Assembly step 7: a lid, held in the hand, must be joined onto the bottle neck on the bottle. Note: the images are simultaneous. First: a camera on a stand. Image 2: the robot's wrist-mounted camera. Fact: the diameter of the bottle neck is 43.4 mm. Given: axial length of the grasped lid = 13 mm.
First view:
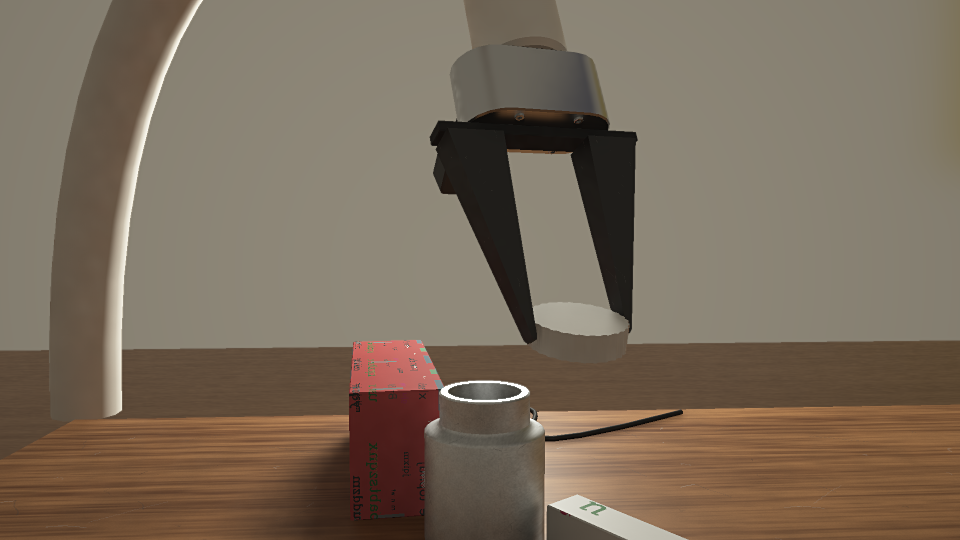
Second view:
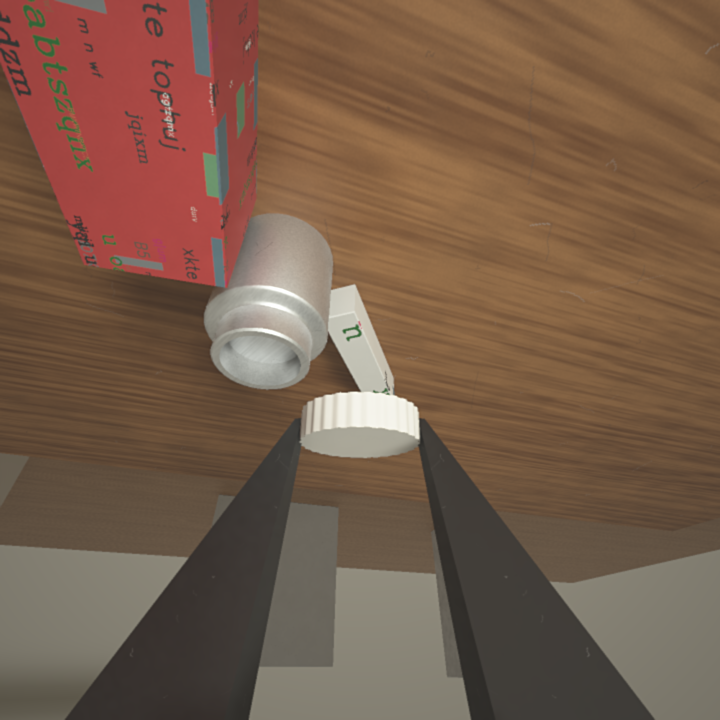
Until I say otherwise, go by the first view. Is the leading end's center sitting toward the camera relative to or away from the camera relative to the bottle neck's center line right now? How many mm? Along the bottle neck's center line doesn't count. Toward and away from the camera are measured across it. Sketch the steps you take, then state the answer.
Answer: The first view: leading end at x=575, y=343, bottle neck at x=484, y=390
The second view: leading end at x=360, y=413, bottle neck at x=260, y=362
Let g be the gap along the axis, d the offset away from the first view's camera, and s the offset to the right in the first view
s ≈ 43.3 mm
In the first view it looks 22.8 mm out along the axis: 0.97 g + 0.24 d - 0.02 s = 22.8
In the second view it looks 13.3 mm out along the axis: 0.8 g - 0.6 d + 0.08 s = 13.3
Solving: g = 21.4 mm, d = 12.1 mm
So: 12.1 mm away

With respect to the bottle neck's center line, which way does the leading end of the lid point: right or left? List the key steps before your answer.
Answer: Leading end at x=575, y=343
10 mm back along its center line: x=577, y=324
If it were straight, that would be at x=575, y=323
The difference has a component of 1.7 px right
At about 2.08 px/mm, that's 1.7 / 2.08 = 0.8 mm
Its rear end leans asin(0.8 / 10) = 5° that way, so its leading end points left
So: Left

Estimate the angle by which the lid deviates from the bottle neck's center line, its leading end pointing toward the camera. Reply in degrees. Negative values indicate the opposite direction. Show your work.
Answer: If it were straight, the lid would be seen about 80° from end-on
It's seen about 70° from end-on
Its rear end leans 80 - 70 = 10° toward the camera, so its leading end points away from the camera
So: -10
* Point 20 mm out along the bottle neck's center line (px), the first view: x=484, y=349
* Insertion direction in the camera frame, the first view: [0.00, 1.00, 0.07]
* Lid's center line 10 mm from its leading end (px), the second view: x=359, y=436
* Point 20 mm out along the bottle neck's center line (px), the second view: x=252, y=400
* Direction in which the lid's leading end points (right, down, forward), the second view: [0.01, -0.89, 0.45]
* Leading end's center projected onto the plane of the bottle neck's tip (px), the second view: x=360, y=373
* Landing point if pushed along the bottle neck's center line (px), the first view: x=574, y=386
